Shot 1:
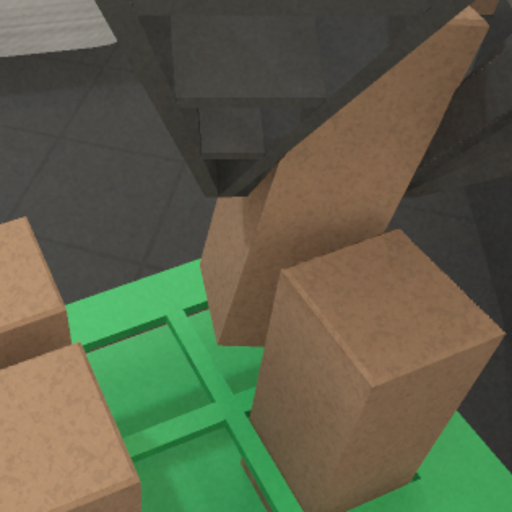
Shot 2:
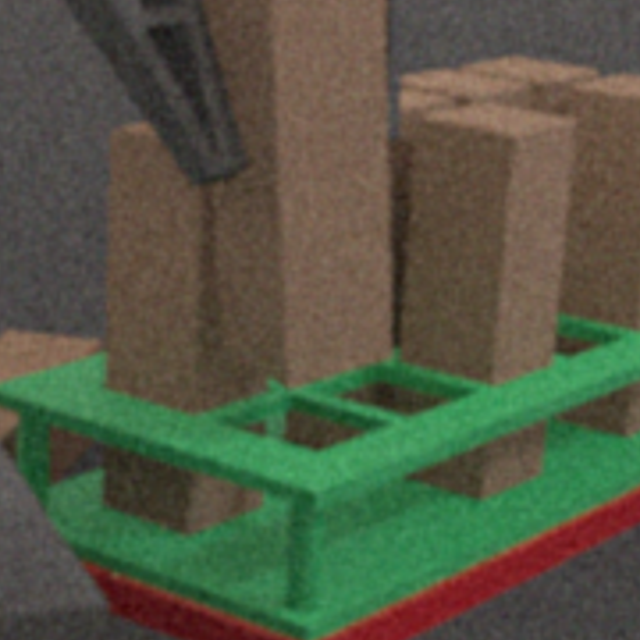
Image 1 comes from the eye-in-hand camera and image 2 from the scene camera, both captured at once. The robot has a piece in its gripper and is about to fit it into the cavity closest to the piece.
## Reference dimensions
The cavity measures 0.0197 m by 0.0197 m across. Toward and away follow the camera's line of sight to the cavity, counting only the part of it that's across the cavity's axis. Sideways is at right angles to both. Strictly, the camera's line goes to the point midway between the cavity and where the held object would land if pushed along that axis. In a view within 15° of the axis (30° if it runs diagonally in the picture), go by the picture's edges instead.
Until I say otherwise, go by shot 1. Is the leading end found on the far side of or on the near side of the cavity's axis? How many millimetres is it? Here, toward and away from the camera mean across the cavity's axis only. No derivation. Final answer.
near side, 1.2 mm
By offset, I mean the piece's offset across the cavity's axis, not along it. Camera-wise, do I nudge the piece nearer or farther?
farther
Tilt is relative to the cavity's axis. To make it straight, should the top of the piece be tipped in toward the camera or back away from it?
It should be tipped 6.1 degrees in toward the camera.
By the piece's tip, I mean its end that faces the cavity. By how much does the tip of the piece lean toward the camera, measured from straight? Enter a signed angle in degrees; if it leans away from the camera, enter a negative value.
6.1°
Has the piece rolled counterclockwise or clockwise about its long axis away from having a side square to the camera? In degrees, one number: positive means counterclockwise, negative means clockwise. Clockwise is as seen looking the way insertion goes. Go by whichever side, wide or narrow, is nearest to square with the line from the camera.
+28.0
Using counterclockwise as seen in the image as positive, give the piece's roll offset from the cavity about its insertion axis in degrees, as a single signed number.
-19.0
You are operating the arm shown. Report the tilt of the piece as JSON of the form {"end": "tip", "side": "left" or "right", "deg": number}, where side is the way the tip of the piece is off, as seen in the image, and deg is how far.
{"end": "tip", "side": "left", "deg": 6.7}
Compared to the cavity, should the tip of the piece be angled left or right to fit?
Right.
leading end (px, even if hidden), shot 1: (257, 306)
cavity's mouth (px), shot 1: (253, 332)
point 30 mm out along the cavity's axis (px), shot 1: (272, 226)
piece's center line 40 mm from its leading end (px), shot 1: (326, 124)
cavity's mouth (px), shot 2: (304, 422)
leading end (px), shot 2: (306, 355)
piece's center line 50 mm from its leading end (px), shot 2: (293, 25)
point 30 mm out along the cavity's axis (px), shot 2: (315, 226)
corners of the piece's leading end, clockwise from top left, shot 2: (227, 352), (322, 323), (387, 359), (289, 390)
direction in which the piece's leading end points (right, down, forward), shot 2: [0.06, 0.88, 0.46]
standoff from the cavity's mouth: 10.1 mm
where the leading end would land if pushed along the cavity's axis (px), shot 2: (303, 419)
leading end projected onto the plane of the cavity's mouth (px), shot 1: (251, 337)
